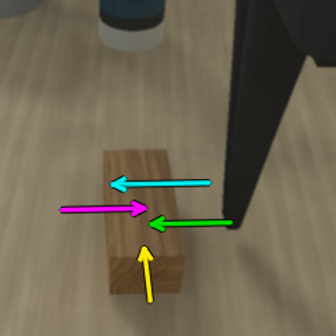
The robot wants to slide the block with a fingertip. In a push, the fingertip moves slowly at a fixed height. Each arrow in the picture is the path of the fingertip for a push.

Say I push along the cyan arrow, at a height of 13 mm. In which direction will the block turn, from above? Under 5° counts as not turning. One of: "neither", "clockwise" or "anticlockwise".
anticlockwise
